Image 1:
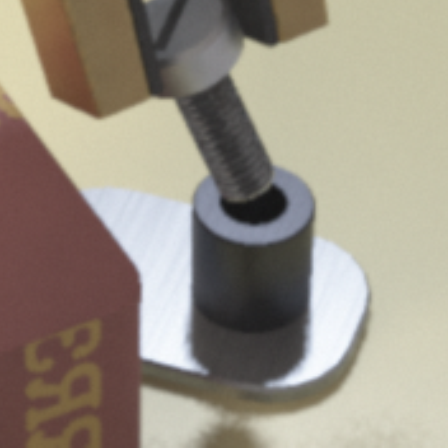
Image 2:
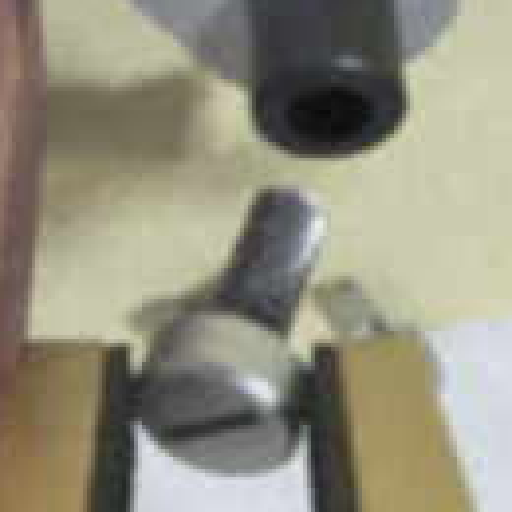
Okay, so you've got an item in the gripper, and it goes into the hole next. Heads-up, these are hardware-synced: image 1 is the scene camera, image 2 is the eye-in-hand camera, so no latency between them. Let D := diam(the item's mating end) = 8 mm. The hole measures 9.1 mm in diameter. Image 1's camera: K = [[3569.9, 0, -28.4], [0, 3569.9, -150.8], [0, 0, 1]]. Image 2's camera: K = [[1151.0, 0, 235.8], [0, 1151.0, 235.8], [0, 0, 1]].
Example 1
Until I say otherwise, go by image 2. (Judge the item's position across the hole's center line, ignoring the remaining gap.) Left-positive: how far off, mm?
4.6 mm

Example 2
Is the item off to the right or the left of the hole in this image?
The left

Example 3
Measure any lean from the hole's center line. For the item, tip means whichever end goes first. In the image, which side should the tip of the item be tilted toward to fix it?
Left

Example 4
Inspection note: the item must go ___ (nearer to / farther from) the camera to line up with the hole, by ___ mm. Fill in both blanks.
Nearer to, 3.8 mm

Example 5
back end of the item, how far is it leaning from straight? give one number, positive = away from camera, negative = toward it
-15°
